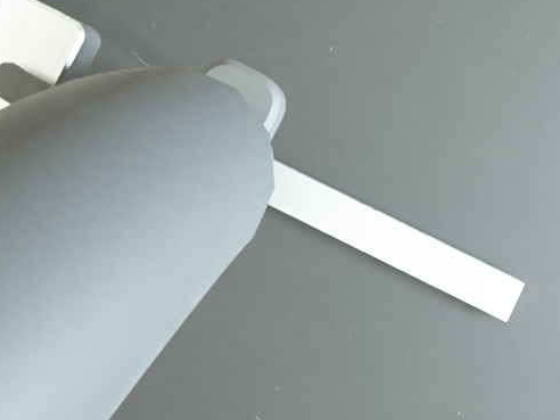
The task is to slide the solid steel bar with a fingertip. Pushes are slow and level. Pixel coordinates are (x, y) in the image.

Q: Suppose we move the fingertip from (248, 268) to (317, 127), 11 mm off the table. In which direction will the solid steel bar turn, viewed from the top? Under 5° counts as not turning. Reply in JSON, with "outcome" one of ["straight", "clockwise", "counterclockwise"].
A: {"outcome": "clockwise"}

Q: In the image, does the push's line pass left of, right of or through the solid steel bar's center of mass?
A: Left of it

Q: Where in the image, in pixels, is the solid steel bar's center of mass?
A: (388, 239)

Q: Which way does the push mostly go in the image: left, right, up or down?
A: up
